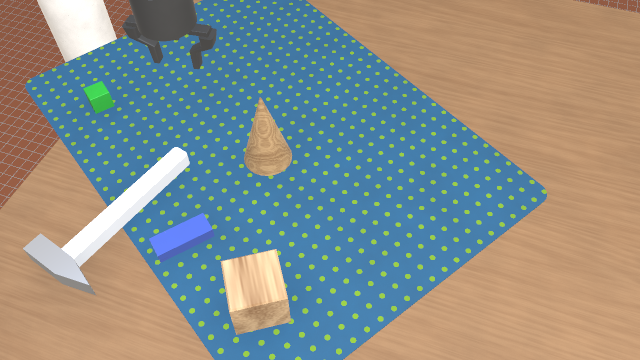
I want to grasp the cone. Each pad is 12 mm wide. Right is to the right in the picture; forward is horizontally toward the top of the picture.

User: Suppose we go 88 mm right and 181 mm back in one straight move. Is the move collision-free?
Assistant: Yes.
